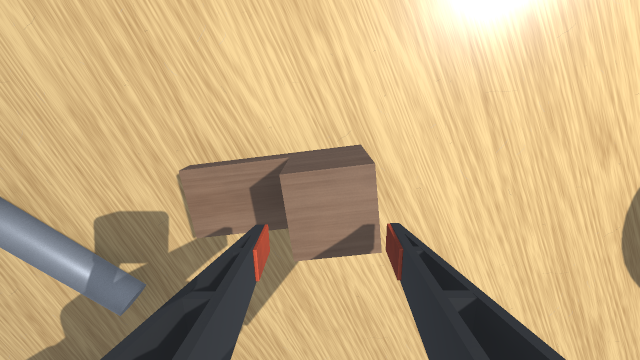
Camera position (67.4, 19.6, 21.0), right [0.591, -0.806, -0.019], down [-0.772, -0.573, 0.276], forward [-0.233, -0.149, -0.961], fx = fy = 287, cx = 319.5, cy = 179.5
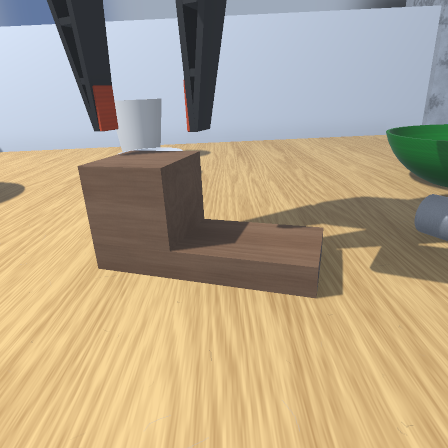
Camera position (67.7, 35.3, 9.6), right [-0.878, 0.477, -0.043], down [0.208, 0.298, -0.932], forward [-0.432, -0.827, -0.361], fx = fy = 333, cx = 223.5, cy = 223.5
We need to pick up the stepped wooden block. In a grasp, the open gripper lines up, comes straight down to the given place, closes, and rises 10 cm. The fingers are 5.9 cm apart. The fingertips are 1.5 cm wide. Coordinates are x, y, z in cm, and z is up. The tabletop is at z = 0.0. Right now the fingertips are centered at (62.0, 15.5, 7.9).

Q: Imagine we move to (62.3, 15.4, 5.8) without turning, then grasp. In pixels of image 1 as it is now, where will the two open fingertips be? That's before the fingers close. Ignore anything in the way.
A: (280, 218) and (383, 217)

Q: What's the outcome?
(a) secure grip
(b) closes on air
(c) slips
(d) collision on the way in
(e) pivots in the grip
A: a
